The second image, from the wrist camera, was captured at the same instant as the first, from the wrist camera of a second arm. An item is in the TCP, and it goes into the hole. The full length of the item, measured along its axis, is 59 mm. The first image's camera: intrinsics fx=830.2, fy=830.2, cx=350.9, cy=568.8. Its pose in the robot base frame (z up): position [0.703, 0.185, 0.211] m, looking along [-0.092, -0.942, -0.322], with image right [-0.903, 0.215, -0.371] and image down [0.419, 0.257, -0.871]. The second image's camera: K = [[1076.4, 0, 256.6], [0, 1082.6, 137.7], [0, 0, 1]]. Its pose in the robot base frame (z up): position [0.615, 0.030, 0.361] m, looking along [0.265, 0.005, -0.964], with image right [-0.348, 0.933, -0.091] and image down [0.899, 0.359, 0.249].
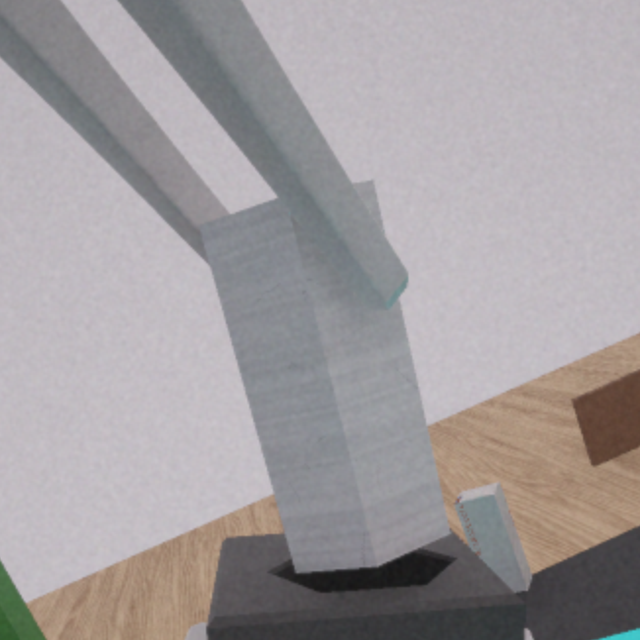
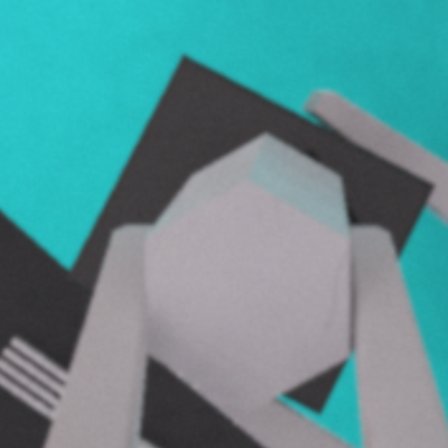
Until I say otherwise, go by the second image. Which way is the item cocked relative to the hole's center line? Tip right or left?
Right
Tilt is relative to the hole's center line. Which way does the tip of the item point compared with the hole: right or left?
Right
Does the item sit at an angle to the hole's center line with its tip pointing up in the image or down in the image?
Up
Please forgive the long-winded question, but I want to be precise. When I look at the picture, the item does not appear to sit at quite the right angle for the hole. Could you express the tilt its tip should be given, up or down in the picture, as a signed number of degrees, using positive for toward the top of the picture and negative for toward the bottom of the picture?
-10.3°
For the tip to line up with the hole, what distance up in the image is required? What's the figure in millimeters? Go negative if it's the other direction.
-2.6
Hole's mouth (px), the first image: x=363, y=565
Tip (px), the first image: x=369, y=541
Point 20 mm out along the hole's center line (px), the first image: x=358, y=457
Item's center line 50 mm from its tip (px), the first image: x=300, y=265
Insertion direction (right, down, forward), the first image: [0.05, 0.96, 0.27]
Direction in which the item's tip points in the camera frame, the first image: [0.24, 0.93, 0.29]
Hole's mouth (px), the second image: x=272, y=231
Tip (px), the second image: x=266, y=218
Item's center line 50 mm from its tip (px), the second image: x=251, y=281
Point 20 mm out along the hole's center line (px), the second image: x=277, y=233
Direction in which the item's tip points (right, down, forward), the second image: [0.05, -0.11, 0.99]
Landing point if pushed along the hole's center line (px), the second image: x=265, y=218
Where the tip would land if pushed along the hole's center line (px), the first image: x=370, y=561
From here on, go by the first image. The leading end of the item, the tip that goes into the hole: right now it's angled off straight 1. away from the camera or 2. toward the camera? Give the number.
1
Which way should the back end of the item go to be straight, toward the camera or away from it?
Away from the camera, by 1.8°.
